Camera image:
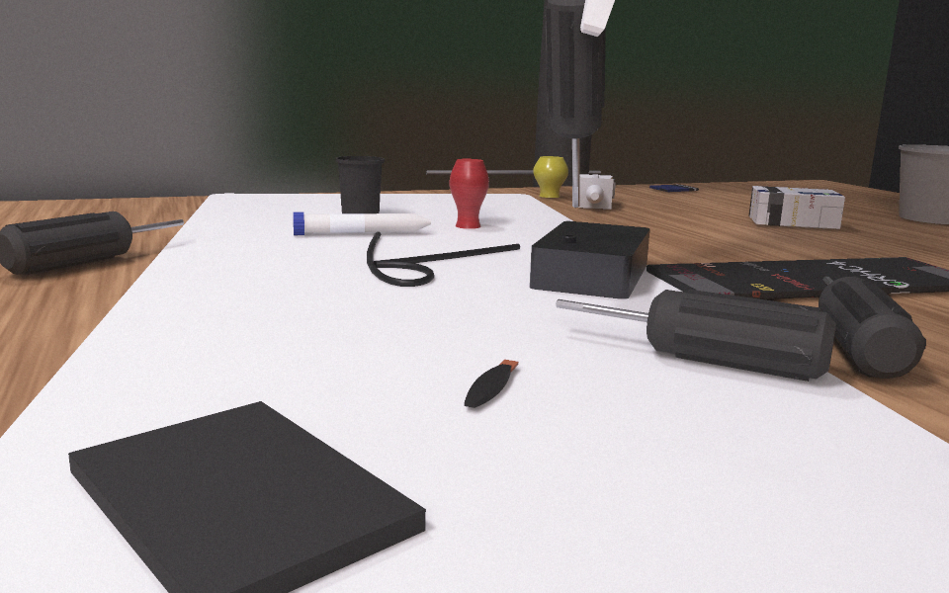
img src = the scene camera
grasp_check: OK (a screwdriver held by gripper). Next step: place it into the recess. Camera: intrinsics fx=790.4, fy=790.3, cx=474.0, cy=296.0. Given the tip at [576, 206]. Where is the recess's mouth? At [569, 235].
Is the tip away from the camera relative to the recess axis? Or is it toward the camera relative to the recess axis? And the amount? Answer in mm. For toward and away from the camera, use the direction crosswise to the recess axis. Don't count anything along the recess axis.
Hard to tell from this view: probably between 5.0 mm toward and 5.0 mm away. A closer look or another angle would help.
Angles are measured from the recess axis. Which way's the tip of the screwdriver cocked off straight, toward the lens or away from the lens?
Away
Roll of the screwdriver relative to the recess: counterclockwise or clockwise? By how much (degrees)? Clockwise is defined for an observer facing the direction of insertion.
Hard to tell from this view: probably between 12.0 deg clockwise and 51.0 deg counterclockwise. A closer look or another angle would help.
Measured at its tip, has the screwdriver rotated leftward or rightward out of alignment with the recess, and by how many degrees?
Rightward, 3.5°
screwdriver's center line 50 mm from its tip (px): [575, 93]
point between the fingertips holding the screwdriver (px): [582, 42]
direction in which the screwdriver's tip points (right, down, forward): [0.07, 0.84, 0.54]
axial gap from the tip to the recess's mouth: 13.0 mm
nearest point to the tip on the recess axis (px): [571, 206]
